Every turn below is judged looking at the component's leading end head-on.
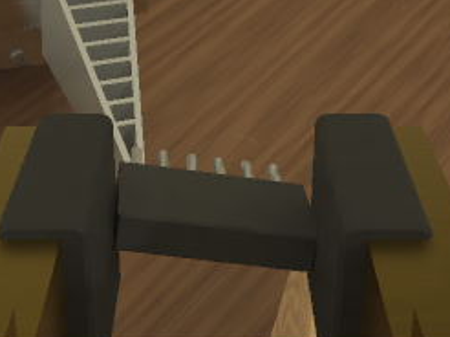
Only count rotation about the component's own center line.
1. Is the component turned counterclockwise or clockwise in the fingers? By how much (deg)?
counterclockwise, 10°
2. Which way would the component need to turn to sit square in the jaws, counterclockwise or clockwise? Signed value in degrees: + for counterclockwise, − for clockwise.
-10
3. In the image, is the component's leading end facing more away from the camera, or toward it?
away
